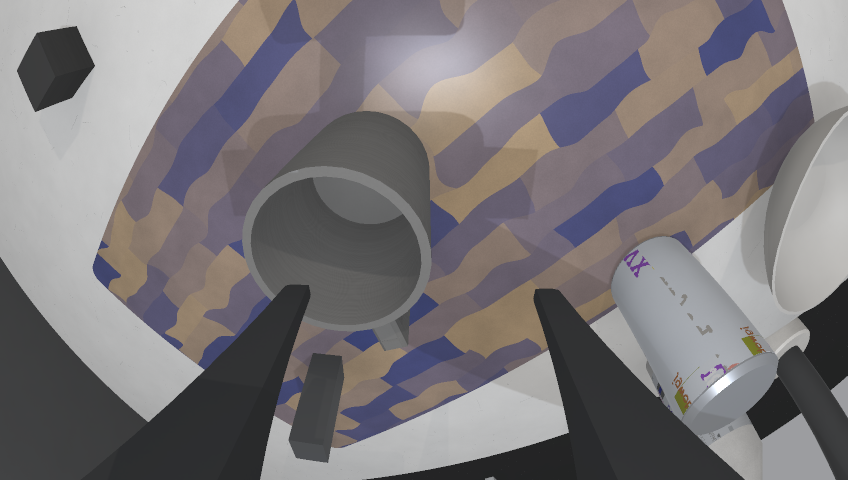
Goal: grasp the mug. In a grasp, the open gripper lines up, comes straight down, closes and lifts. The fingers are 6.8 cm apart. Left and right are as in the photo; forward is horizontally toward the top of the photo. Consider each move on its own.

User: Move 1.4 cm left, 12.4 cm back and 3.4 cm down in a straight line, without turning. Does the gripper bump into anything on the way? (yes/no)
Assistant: no

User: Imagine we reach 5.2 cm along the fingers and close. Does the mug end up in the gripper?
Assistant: Yes.

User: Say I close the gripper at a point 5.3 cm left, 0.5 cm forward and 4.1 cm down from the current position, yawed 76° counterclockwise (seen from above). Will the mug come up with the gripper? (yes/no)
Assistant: no

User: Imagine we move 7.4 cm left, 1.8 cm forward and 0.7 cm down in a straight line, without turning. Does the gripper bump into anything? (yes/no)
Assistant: no

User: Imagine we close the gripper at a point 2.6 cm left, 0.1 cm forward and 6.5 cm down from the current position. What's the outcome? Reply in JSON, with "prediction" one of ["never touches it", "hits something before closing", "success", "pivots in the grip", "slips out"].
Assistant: {"prediction": "hits something before closing"}

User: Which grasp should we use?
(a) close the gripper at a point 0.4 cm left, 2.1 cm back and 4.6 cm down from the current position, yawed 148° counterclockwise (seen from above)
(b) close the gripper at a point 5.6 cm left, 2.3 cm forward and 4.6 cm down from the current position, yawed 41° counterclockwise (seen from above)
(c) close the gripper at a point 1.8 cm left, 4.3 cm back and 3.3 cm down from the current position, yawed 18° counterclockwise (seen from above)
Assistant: (a)

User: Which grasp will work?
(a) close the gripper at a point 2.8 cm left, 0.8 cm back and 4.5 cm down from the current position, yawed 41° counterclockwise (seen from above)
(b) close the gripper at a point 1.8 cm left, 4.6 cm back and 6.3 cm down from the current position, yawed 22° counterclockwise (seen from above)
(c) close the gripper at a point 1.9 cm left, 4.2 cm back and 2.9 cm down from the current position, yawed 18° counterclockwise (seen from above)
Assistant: (b)

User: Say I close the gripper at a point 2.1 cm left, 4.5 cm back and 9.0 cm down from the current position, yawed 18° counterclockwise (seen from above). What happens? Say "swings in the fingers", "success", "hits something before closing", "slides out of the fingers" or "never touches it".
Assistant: success

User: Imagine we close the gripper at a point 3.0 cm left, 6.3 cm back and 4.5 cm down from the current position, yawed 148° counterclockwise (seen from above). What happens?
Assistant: The fingers miss it, and close on air.

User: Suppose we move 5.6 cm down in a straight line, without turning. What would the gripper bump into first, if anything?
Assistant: Nothing

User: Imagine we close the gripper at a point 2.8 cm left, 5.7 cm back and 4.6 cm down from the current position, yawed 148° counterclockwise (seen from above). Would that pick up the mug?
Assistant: No

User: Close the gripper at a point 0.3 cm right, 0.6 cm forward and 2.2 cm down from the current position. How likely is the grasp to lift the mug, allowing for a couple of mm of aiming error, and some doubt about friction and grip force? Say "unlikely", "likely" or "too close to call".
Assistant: too close to call
